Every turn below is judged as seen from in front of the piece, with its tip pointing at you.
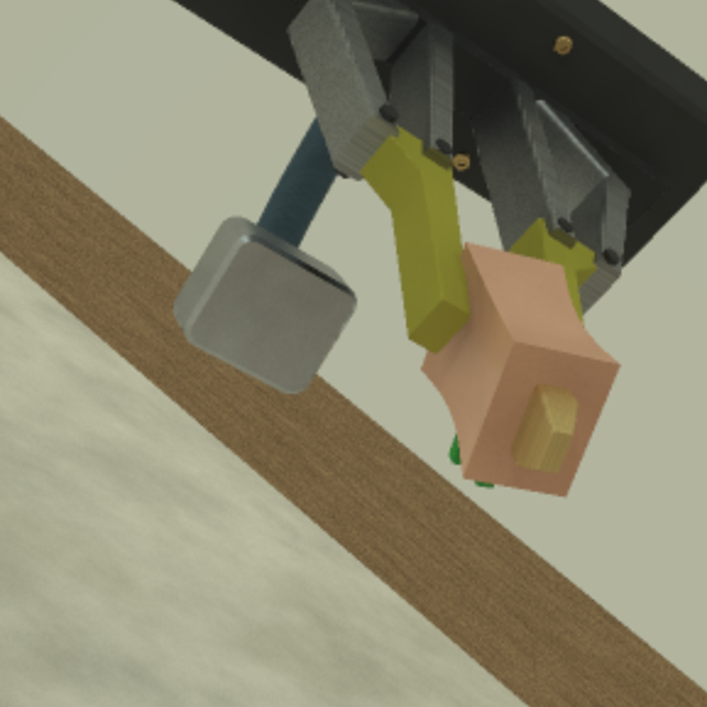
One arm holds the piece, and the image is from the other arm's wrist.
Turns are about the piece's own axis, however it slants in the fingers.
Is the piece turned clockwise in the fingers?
no
